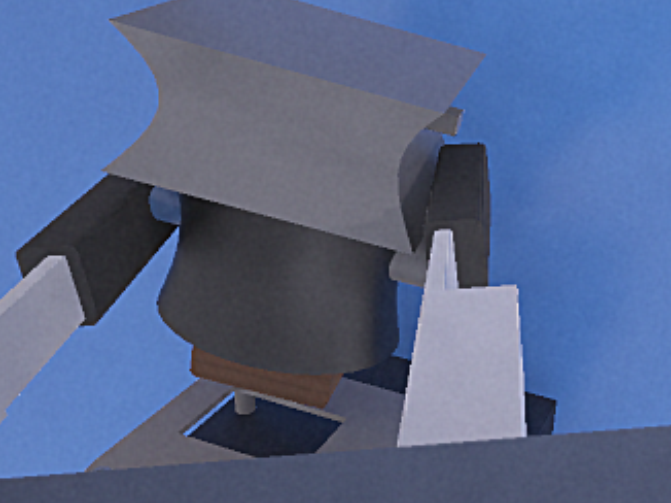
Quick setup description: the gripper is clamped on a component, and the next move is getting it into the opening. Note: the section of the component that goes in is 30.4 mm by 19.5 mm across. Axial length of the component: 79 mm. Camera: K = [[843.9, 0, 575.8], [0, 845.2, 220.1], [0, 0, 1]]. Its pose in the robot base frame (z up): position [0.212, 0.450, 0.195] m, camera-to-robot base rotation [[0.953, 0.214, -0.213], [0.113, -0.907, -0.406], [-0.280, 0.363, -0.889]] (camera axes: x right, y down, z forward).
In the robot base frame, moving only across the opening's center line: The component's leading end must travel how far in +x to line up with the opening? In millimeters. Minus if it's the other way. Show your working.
Move right ≈ -2.6 mm, along [0.81, 0.00, -0.59]
Move away from the camera ≈ -3.1 mm, along [-0.59, 0.00, -0.81]
x: -2.6 × 0.81 + -3.1 × -0.59 = -0.3 mm
=> -0.3
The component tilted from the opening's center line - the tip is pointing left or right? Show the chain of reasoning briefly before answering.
Tip at (274, 369)
50 mm back along its center line: (304, 173)
If it were straight, that would be at (266, 167)
The difference has a component of 37.3 px right
At about 5.1 px/mm, that's 37.3 / 5.1 = 7.3 mm
Its tail end leans asin(7.3 / 50) = 8° that way, so its tip points left
=> left
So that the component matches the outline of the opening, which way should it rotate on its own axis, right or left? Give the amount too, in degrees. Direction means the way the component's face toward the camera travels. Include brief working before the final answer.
Across its tip, its midline runs from (212, 353) to (335, 385)
Matched to the opening, that would run from (220, 346) to (329, 393)
So it's rolled about 13° right
=> 13° left
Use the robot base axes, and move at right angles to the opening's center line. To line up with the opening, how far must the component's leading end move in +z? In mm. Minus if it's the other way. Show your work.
Move right ≈ -2.6 mm, along [0.81, 0.00, -0.59]
Move away from the camera ≈ -3.1 mm, along [-0.59, 0.00, -0.81]
z: -2.6 × -0.59 + -3.1 × -0.81 = 4.0 mm
=> 4.0
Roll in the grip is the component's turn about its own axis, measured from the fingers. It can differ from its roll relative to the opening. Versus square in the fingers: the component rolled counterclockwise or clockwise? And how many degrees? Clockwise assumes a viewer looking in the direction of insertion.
8° clockwise
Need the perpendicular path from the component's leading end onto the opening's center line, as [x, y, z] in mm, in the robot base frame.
[-0.3, 0.0, 4.0]
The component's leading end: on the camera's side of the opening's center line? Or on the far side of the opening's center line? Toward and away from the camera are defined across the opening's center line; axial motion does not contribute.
far side
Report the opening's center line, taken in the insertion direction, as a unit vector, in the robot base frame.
[0.00, -1.00, 0.00]
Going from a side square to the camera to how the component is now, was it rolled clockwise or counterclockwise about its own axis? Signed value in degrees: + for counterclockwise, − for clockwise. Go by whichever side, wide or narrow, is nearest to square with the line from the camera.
-16
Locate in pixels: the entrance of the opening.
(264, 425)
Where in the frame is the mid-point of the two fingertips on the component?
(309, 186)
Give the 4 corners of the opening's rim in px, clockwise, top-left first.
(177, 432), (234, 384), (347, 418), (298, 471)
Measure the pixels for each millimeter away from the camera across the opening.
2.7
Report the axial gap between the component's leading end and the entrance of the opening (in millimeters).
13.1
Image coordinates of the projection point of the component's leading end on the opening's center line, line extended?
(262, 378)
